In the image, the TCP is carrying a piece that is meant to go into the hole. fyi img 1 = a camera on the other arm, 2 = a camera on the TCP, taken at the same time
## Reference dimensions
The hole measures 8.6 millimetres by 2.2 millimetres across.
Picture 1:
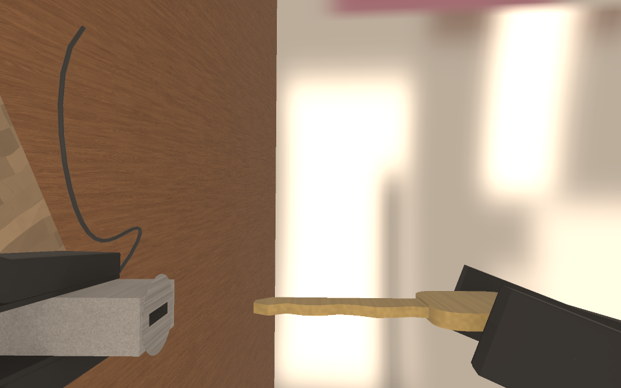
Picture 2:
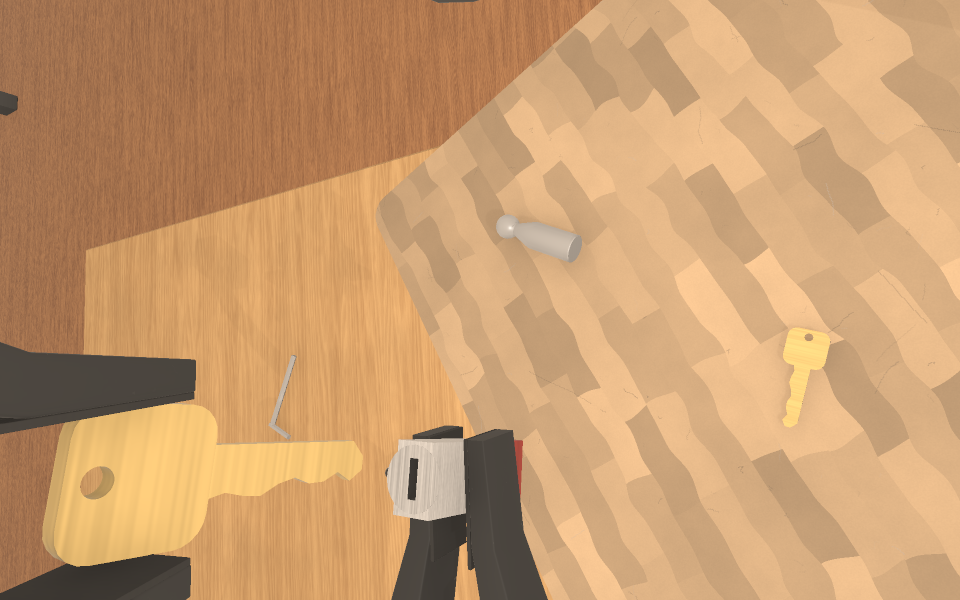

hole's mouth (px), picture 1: [158, 313]
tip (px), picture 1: [254, 306]
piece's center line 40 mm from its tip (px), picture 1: [462, 308]
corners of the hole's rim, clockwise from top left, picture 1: [148, 314], [167, 301], [167, 313], [148, 327]
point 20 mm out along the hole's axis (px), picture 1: [267, 314]
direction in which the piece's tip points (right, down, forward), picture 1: [-1.00, -0.01, 0.02]
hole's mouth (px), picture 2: [413, 479]
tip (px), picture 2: [358, 462]
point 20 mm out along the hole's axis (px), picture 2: [346, 486]
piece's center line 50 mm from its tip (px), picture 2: [77, 482]
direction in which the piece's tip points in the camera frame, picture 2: [0.53, 0.17, 0.83]
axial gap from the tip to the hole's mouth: 16.9 mm
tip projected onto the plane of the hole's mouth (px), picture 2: [413, 458]
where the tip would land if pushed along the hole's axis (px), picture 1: [167, 305]

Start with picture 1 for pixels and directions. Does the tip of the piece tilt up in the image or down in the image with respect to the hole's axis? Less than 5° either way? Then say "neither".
neither

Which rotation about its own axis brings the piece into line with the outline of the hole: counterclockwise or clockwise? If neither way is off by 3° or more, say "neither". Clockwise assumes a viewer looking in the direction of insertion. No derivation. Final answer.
neither

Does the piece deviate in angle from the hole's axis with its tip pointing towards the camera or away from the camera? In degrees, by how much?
0°

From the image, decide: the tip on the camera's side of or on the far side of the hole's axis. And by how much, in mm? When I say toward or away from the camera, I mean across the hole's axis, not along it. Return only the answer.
far side, 3.9 mm
